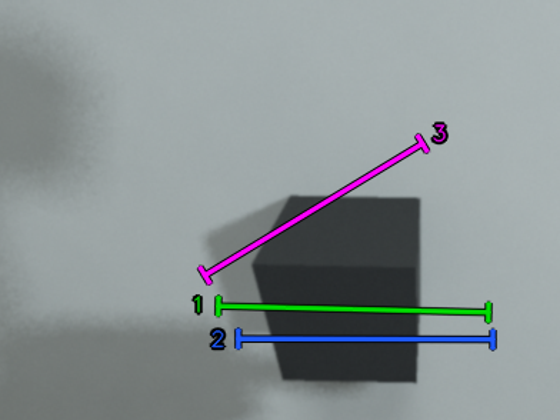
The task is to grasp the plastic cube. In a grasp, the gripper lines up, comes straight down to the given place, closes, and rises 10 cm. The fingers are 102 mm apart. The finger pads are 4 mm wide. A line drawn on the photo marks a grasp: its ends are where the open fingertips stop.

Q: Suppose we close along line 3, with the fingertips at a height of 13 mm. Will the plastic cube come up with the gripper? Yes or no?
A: No
